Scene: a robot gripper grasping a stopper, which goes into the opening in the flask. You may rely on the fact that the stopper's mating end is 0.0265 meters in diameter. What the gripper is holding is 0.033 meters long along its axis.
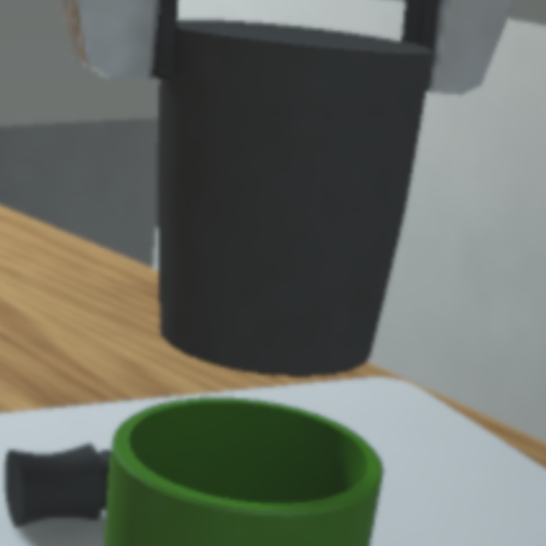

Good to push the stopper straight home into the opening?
Yes. It's lined up and straight, so push it straight in.
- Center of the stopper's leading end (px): (265, 337)
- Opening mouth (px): (248, 448)
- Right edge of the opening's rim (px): (367, 463)
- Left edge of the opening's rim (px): (130, 433)
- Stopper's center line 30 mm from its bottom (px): (294, 62)
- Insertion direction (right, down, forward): [-0.05, 0.92, 0.39]
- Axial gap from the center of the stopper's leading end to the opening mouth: 13.3 mm
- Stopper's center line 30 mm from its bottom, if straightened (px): (294, 62)
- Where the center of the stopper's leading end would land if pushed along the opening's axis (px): (252, 448)
